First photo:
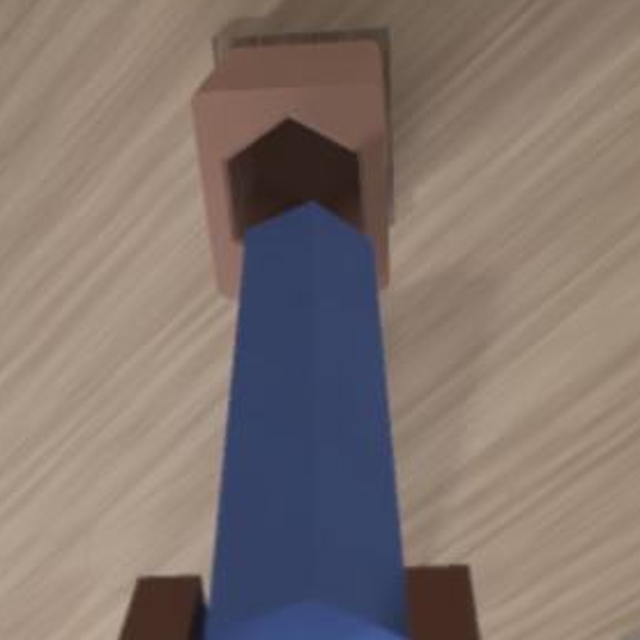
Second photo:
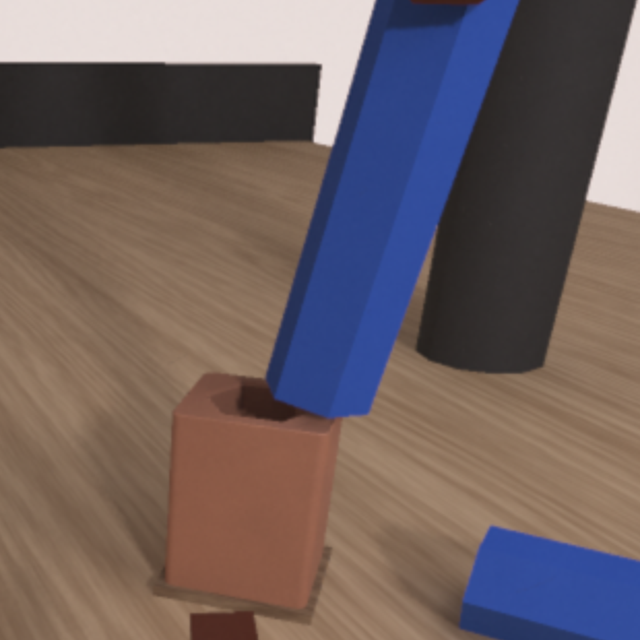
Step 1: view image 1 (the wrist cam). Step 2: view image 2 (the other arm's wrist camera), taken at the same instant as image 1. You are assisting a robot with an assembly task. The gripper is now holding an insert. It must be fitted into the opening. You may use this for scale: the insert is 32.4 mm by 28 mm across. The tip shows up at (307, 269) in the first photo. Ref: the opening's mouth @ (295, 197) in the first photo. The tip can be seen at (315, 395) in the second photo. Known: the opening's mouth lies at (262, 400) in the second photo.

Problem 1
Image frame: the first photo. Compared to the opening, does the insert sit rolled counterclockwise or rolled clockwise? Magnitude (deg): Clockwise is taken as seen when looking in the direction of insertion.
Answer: clockwise, 9 degrees
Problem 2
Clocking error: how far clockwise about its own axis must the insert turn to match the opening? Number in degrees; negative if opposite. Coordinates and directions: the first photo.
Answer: -9
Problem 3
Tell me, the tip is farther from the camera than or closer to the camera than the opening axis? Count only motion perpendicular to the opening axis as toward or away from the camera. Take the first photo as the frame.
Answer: farther
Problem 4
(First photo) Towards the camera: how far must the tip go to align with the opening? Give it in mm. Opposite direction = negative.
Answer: 14.3
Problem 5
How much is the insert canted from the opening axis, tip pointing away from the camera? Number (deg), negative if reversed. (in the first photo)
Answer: -9
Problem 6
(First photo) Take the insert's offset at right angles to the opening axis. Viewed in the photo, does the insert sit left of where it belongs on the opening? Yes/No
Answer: No
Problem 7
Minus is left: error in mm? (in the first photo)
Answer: 5.2 mm
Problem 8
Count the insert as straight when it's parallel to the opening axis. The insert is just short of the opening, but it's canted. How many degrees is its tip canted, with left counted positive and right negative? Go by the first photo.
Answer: +4°
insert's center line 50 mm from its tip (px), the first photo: (306, 405)
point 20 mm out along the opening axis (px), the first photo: (289, 225)
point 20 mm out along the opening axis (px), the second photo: (268, 333)
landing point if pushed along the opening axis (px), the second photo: (314, 405)
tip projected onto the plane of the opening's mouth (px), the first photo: (307, 265)
